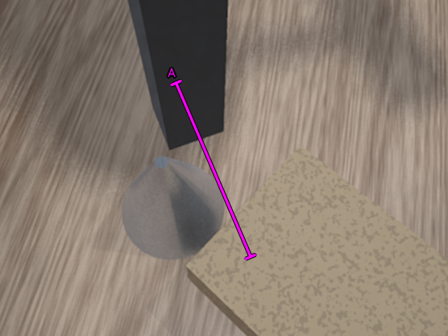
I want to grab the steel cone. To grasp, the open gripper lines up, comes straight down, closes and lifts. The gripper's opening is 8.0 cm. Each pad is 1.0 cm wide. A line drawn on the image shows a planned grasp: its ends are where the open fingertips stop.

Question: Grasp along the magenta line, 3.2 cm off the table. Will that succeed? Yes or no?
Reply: No
